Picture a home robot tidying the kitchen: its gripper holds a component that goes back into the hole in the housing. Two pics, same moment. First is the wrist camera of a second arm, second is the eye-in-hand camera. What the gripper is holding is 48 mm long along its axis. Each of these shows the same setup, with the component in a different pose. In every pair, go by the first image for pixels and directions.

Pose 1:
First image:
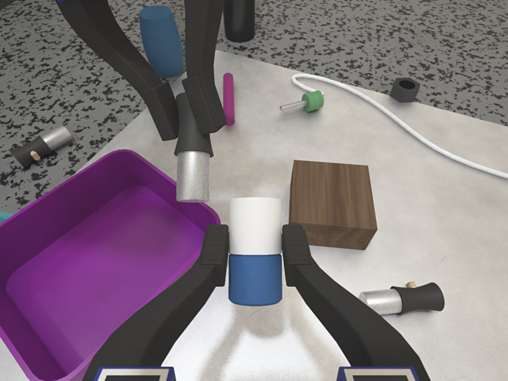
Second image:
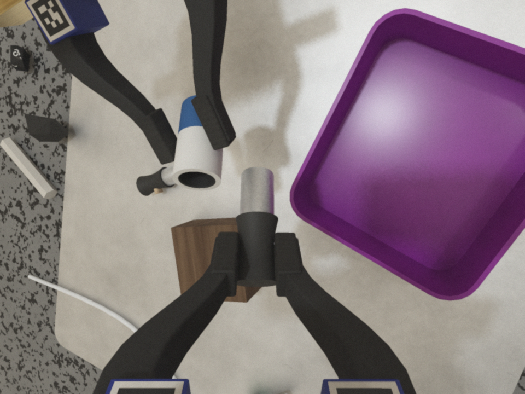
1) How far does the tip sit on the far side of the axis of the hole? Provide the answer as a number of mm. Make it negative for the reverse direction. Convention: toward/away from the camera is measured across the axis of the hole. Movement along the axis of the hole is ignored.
9.3
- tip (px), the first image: (192, 201)

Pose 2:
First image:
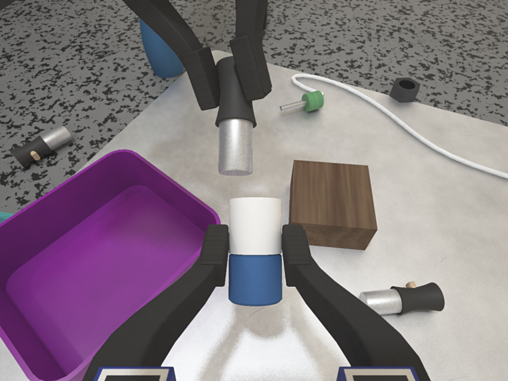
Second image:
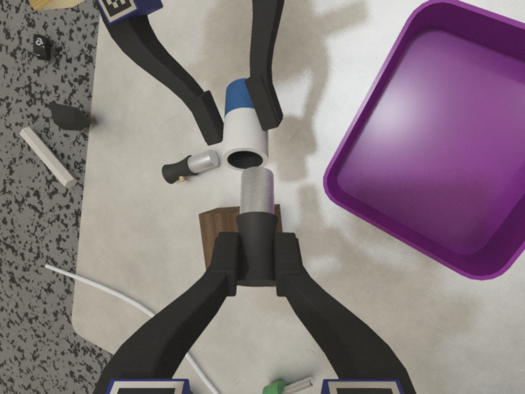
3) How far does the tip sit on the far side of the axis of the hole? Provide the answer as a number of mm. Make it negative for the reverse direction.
-3.3
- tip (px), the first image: (235, 173)
